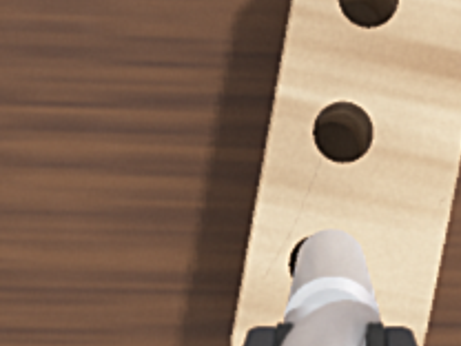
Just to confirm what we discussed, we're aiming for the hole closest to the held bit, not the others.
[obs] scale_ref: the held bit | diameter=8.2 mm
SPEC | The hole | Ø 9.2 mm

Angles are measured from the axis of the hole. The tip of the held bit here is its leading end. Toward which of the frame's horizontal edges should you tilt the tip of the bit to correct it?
Toward the bottom edge

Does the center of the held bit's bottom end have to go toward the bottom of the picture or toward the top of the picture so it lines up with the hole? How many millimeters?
0.3 mm down

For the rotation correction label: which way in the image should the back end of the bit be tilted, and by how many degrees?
Right, 3.8°

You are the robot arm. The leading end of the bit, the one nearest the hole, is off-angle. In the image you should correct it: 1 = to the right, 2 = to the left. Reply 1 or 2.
2

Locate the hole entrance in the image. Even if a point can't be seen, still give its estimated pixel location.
[318, 264]

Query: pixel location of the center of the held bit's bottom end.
[331, 262]

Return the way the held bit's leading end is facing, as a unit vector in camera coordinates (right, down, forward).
[0.00, -0.25, 0.97]

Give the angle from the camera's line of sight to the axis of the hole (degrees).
3.3

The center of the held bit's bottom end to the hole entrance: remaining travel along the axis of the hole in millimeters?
Can't tell exactly when looking along the axis: roughly 18 to 35 mm. A side view would help.

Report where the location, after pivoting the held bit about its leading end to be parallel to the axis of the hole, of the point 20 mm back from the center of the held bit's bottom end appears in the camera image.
[344, 261]

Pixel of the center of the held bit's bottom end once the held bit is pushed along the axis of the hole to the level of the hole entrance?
[316, 262]

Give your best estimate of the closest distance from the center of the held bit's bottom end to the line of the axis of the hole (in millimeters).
0.5
